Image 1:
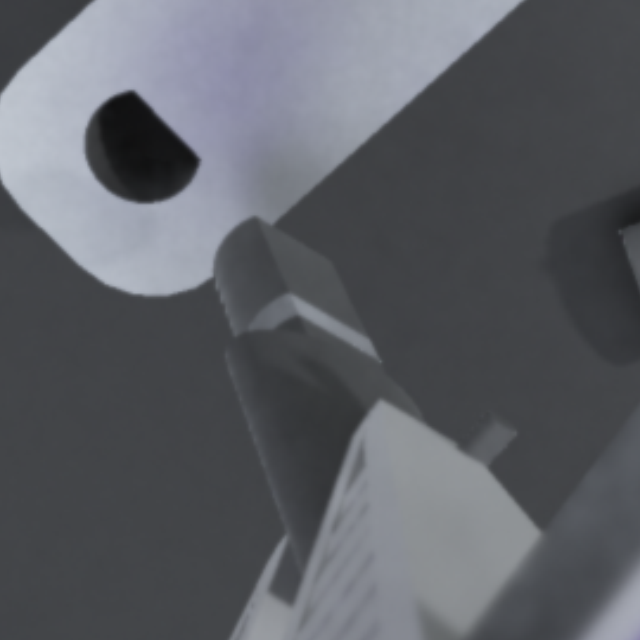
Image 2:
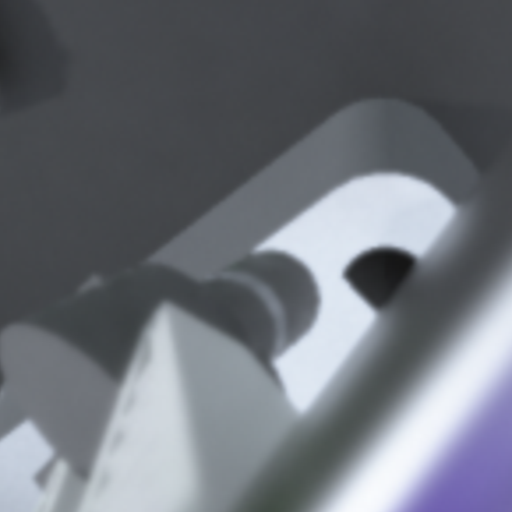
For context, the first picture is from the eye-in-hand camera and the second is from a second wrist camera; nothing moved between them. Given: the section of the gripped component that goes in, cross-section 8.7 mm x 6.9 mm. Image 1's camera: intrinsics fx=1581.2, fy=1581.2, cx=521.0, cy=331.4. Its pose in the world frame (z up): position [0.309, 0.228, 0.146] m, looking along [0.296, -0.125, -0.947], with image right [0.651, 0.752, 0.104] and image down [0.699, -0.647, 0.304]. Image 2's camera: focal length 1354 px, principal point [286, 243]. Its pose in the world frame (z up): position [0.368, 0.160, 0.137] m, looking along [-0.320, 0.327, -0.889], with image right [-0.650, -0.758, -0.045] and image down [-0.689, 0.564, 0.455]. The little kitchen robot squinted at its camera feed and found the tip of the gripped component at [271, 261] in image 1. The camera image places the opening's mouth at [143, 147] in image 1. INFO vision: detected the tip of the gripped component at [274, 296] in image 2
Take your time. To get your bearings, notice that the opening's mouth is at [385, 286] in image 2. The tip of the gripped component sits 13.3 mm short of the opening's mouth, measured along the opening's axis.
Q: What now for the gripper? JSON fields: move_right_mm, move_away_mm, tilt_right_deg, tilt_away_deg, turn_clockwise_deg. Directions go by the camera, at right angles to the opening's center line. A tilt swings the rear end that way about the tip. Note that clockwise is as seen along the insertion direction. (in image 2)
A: {"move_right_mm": 10.3, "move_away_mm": 6.0, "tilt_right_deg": 14, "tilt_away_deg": 17, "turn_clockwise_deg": 9}
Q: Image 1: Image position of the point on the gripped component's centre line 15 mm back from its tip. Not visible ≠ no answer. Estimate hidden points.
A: [321, 377]
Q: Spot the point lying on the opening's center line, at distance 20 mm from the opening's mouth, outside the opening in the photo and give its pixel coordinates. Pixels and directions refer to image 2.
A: [390, 400]
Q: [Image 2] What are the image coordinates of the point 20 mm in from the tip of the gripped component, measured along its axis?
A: [195, 352]
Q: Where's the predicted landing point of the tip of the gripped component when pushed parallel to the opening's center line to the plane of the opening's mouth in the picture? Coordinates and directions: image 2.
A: [281, 229]
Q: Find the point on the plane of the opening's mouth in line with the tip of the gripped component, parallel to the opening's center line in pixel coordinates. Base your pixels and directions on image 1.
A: [278, 218]
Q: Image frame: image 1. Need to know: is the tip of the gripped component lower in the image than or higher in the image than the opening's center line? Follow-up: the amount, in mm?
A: lower, 6.0 mm
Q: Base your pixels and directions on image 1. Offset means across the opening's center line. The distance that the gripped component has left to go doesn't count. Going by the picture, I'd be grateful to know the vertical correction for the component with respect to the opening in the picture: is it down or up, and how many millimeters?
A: Up, 6.0 mm
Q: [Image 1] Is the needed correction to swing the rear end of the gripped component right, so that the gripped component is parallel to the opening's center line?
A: no
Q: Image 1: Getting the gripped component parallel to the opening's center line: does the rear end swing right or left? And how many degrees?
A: left, 14°
